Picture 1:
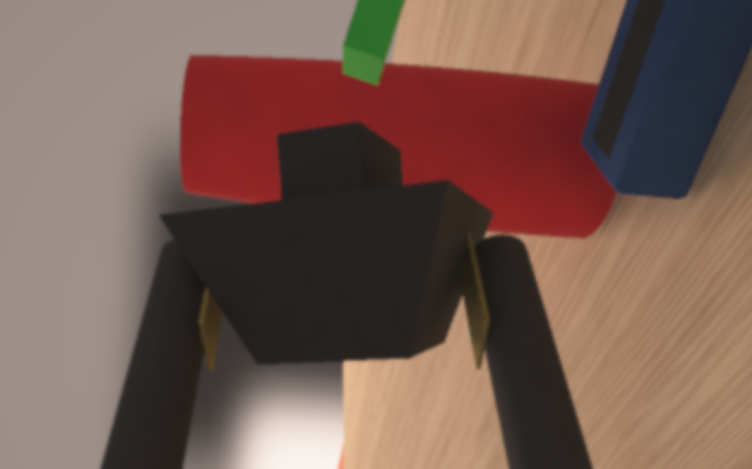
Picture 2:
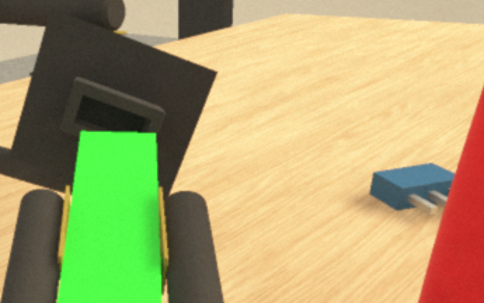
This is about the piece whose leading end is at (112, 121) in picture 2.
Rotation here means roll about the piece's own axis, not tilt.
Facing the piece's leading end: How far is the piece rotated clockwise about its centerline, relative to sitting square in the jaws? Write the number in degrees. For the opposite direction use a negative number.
18
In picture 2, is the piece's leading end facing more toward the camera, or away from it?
toward
